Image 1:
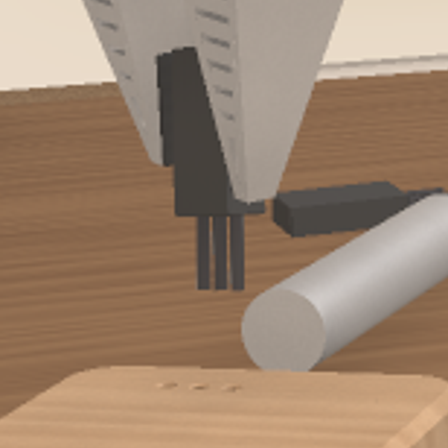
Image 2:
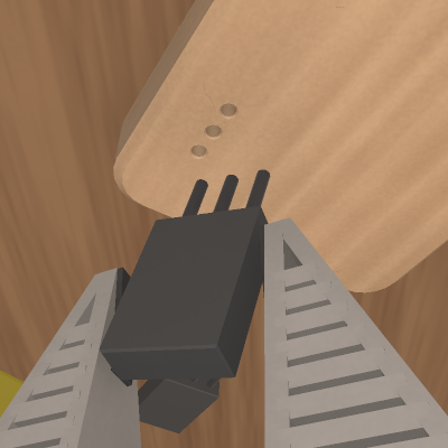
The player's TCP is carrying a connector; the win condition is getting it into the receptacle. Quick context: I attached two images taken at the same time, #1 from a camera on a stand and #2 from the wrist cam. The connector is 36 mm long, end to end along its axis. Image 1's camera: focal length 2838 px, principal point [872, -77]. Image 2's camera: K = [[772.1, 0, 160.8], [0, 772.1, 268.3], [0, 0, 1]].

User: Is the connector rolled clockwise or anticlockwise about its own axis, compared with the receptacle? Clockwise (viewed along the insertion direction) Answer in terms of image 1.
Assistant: Clockwise

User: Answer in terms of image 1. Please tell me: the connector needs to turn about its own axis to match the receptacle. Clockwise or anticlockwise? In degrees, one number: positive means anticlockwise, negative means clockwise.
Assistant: 39

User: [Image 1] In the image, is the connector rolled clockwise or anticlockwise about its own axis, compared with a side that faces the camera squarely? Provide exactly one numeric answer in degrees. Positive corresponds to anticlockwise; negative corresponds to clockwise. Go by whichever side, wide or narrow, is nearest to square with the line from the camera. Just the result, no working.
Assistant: 28

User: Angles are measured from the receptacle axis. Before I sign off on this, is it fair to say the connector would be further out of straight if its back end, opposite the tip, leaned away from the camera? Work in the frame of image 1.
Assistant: Yes

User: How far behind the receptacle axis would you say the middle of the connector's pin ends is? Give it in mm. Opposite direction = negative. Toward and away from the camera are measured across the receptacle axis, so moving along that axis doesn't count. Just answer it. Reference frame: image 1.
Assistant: -3

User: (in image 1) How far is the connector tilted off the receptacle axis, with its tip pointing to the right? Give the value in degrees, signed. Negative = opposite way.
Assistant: -2

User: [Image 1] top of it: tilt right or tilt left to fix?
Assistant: left

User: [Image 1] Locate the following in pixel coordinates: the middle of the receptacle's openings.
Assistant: [199, 386]

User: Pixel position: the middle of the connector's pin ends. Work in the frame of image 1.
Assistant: [220, 290]

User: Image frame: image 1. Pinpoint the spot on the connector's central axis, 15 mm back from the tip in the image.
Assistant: [218, 186]

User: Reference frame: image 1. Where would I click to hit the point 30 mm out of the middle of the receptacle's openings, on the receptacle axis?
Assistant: [189, 185]

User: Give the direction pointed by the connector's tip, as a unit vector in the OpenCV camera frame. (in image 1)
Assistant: [0.04, 1.00, -0.08]

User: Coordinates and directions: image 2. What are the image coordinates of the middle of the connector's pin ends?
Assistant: [232, 179]

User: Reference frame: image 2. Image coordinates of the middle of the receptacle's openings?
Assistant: [213, 132]

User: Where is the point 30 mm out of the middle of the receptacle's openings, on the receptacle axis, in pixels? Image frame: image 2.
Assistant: [202, 269]

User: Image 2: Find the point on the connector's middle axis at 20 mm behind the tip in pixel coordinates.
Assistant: [197, 273]

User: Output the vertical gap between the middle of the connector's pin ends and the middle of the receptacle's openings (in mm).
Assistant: 15

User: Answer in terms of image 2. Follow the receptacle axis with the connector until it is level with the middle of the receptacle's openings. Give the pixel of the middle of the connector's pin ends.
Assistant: [235, 116]

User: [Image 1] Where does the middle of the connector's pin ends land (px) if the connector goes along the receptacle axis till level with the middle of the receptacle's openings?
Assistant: [225, 390]

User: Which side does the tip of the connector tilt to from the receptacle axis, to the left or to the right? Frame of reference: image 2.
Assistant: Right

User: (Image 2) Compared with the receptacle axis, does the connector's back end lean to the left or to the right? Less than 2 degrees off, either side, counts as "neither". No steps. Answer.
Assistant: Left

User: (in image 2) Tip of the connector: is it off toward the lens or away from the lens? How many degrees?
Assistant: Away from the lens, 2°

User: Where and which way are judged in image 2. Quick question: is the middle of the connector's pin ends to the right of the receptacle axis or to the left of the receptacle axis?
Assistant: Right
